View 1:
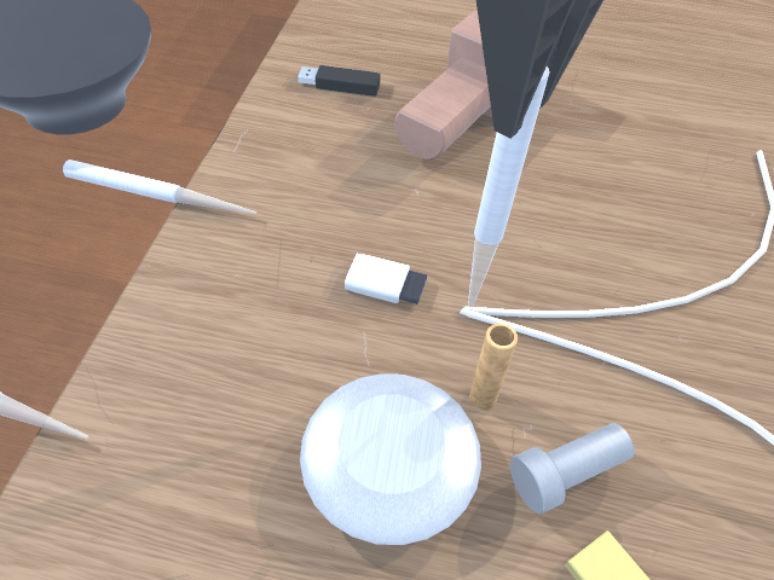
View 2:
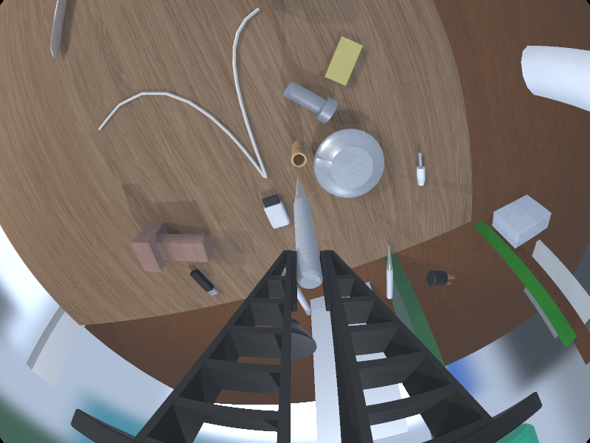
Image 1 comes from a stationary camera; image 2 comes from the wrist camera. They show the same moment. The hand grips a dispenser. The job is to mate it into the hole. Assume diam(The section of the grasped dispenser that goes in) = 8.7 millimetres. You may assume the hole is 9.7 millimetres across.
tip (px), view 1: (469, 310)
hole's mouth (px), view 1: (502, 335)
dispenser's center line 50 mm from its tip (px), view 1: (490, 228)
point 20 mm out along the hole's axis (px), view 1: (511, 305)
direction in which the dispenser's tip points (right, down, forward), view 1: [-0.04, 0.58, 0.81]
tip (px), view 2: (298, 179)
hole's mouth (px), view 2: (299, 160)
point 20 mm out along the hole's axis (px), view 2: (299, 167)
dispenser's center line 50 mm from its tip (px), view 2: (301, 206)
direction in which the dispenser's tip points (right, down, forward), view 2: [-0.03, -0.50, 0.86]
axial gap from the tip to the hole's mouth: 3.2 mm
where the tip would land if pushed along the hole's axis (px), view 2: (298, 178)
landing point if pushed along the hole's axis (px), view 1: (468, 314)
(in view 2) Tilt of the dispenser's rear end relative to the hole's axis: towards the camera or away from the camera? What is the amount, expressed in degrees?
towards, 2 deg
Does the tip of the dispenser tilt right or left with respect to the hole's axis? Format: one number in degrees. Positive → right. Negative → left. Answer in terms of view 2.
-2
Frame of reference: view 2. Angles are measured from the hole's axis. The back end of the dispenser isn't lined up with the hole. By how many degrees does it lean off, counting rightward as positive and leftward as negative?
+2°
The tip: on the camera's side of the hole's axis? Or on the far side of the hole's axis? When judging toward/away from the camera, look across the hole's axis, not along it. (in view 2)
far side
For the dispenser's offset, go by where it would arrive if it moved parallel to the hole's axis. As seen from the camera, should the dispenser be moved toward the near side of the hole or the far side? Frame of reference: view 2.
near
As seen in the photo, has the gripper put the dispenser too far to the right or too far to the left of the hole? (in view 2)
It has put it too far to the left.
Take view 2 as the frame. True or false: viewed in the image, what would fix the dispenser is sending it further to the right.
True
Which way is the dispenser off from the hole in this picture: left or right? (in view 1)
left
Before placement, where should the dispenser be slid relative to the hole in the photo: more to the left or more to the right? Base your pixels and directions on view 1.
It should be slid more to the right.
